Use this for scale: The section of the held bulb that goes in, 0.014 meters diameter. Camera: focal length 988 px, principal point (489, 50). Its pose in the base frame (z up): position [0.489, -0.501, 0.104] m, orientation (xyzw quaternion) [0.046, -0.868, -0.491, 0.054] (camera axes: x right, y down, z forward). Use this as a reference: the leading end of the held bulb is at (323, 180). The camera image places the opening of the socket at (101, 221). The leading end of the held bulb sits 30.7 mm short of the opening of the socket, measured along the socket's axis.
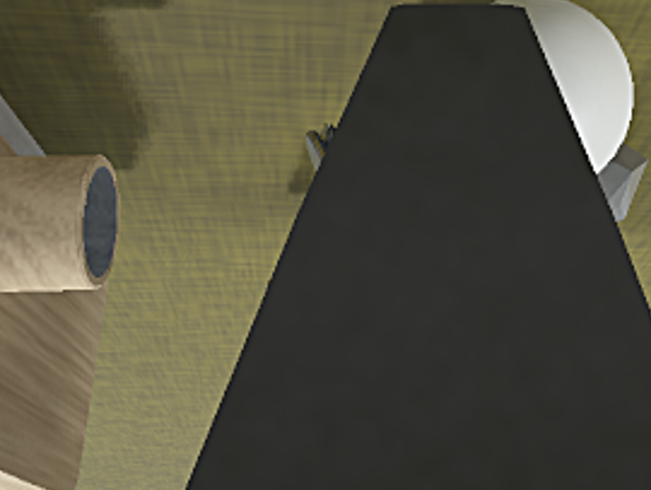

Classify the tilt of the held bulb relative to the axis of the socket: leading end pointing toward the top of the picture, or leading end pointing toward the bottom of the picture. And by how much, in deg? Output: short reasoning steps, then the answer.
Leading end at (323, 180)
30 mm back along its center line: (525, 97)
If it were straight, that would be at (551, 176)
The difference has a component of 81.3 px toward the top of the picture
At about 7.36 px/mm, that's 81.3 / 7.36 = 11.0 mm
Its tail end leans asin(11.0 / 30) = 22° that way, so its leading end points toward the bottom of the picture
Answer: down, 22°
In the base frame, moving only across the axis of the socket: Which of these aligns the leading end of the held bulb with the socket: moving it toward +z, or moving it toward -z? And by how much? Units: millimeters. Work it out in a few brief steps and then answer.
Move toward the bottom of the picture ≈ 4.8 mm, along [-0.03, 0.38, 0.92]
Move away from the viewer ≈ 8.9 mm, along [-0.06, 0.92, -0.38]
z: 4.8 × 0.92 + 8.9 × -0.38 = 1.0 mm
Answer: +z, 1.0 mm
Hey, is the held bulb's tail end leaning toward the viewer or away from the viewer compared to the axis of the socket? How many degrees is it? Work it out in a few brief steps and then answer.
If it were straight, the held bulb would be seen about 85° from end-on
It's seen about 95° from end-on
Its tail end leans 95 - 85 = 10° away from the viewer, so its leading end points toward the viewer
Answer: away, 10°
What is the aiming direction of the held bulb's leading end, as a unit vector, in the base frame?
[0.91, 0.05, 0.40]
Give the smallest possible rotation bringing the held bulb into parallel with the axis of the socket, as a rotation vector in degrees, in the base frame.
[-2, 24, 1]
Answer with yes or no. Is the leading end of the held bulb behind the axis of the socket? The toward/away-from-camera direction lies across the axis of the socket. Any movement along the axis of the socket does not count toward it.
no
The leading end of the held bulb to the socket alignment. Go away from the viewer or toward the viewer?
away
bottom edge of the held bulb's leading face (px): (342, 228)
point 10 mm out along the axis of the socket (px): (176, 219)
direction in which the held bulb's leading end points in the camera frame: [-0.89, 0.35, -0.29]
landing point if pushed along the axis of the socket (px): (81, 185)
